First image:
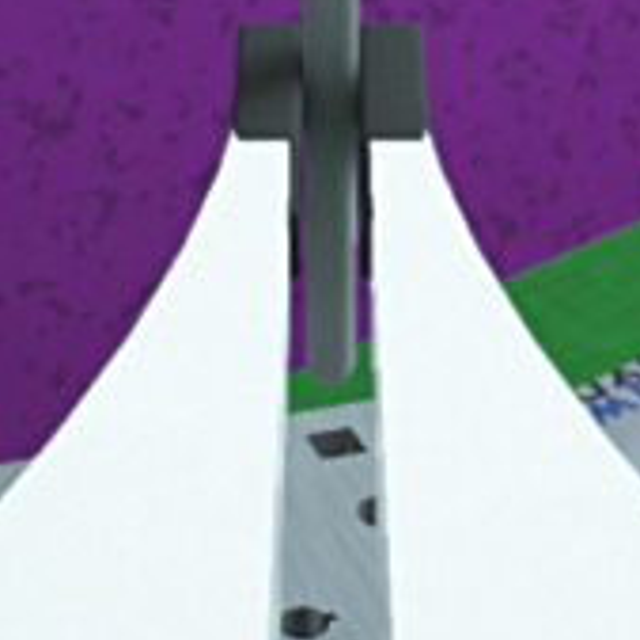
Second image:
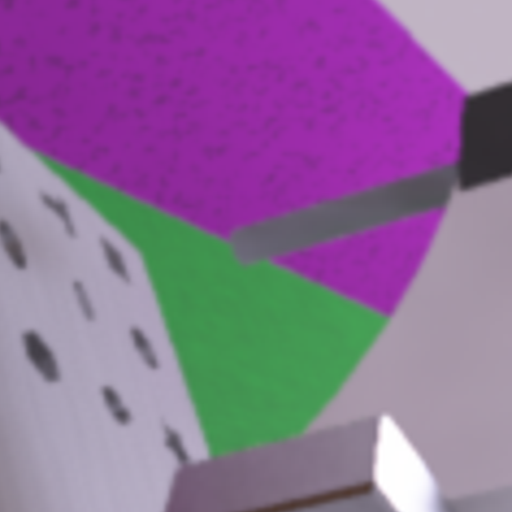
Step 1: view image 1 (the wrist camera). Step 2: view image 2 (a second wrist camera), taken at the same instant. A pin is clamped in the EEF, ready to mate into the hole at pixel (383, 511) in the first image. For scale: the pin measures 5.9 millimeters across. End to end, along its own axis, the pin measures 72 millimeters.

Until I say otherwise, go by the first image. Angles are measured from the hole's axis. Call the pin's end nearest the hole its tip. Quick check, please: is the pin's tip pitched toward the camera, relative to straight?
No

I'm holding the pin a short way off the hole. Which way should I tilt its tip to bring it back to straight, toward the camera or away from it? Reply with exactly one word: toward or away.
toward

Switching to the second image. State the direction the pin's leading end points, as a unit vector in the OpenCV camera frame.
[-0.93, 0.28, 0.23]

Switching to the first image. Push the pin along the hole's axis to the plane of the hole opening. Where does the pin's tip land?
(327, 509)

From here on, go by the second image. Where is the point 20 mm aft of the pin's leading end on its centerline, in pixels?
(357, 212)

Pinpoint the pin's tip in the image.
(241, 247)

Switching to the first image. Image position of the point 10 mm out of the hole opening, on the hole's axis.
(385, 445)

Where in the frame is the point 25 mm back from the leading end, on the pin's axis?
(330, 226)

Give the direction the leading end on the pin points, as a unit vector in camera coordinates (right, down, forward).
[0.00, 0.77, 0.64]

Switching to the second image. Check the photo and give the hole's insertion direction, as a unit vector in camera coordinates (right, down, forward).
[-0.87, 0.48, -0.08]

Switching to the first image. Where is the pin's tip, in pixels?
(330, 366)

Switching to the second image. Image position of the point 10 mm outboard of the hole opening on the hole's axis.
(201, 316)

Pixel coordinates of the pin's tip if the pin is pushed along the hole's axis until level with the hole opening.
(117, 315)

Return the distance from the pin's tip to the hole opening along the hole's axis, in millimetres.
21.2

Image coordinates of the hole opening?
(144, 347)
